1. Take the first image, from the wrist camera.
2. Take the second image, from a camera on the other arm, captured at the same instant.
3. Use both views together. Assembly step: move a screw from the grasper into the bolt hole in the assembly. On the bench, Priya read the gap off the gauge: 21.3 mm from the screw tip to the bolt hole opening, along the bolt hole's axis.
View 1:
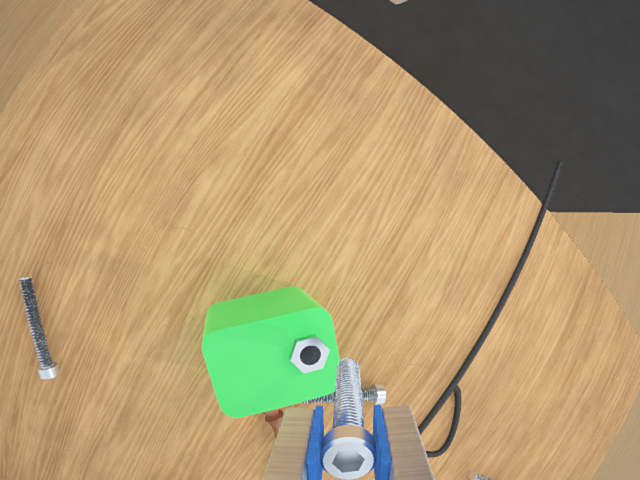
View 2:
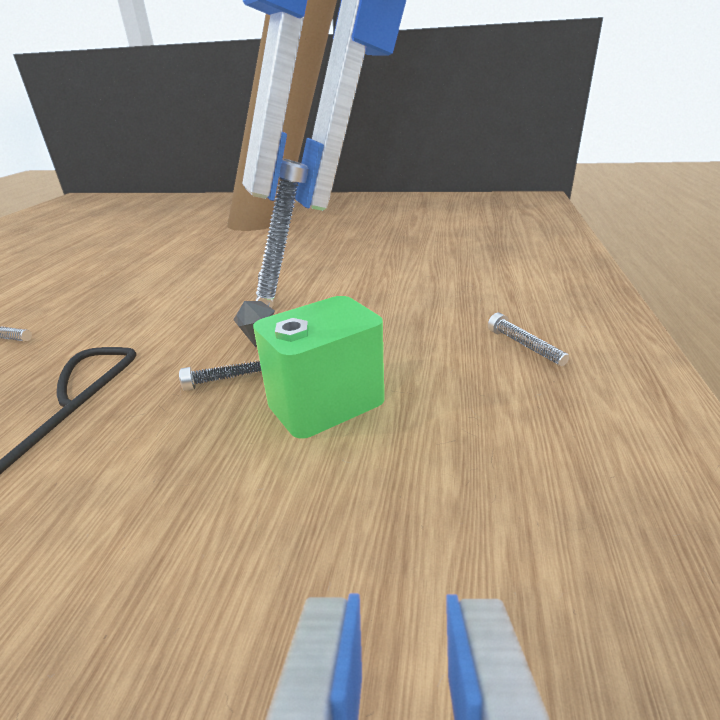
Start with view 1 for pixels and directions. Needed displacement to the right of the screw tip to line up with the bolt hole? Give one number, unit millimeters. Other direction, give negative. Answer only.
-11.7

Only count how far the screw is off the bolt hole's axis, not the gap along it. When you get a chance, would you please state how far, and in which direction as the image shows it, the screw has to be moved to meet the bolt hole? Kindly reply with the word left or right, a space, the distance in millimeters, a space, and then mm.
left 11.7 mm

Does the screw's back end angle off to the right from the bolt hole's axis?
No

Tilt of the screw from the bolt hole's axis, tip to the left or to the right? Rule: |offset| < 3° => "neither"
Right

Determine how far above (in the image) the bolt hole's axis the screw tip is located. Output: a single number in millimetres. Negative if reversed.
1.1

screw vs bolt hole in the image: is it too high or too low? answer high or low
high

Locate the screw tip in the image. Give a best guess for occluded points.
(348,367)

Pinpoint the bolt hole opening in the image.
(310,355)

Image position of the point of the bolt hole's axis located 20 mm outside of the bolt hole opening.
(321,371)

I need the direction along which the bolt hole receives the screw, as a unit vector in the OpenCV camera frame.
[-0.27, -0.06, 0.96]

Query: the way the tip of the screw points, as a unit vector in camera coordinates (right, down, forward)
[0.07, -0.05, 1.00]

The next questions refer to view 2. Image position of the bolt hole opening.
(291,326)

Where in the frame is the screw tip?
(265,295)

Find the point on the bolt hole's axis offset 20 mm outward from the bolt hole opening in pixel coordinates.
(286,292)

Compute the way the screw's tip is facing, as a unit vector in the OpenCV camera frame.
[-0.27, 0.87, 0.41]

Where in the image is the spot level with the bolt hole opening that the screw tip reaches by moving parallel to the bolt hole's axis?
(271,331)

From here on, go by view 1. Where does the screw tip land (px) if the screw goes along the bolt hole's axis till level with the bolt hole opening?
(333,351)

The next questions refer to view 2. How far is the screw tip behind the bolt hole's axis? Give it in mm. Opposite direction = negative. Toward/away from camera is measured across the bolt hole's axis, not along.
-3.2

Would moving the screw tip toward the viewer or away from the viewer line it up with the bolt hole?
Away

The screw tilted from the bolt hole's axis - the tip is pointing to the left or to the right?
Left

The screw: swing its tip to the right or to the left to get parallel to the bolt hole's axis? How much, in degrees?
19° right
